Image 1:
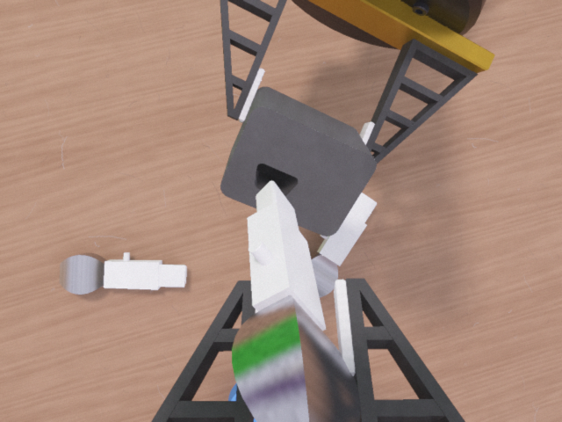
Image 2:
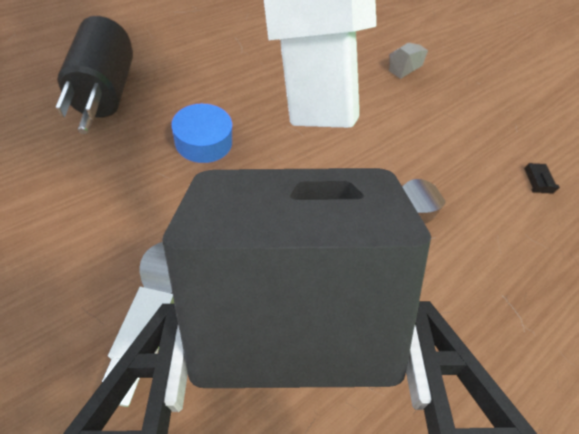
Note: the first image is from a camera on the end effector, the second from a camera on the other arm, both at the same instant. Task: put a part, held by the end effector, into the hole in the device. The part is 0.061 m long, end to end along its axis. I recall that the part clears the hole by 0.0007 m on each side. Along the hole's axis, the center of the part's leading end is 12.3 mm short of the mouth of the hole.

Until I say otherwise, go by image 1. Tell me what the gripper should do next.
Tilt the part's rear end 5° left and 5° closer to the camera, pivoting on its tip. Twist it 33° counterclockwise, as seen from its rear end. Then slide it straight in.
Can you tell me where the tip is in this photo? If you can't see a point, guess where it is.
[273, 200]
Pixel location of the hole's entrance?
[274, 181]
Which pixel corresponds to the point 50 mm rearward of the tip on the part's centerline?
[298, 369]
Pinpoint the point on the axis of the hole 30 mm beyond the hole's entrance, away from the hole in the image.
[273, 236]
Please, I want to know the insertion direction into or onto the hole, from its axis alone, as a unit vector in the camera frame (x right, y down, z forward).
[-0.01, -0.47, 0.88]
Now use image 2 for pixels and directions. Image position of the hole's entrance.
[325, 189]
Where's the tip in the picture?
[328, 121]
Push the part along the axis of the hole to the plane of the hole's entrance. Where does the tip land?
[325, 190]
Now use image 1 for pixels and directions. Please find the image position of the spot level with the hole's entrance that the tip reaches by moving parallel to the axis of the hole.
[274, 181]
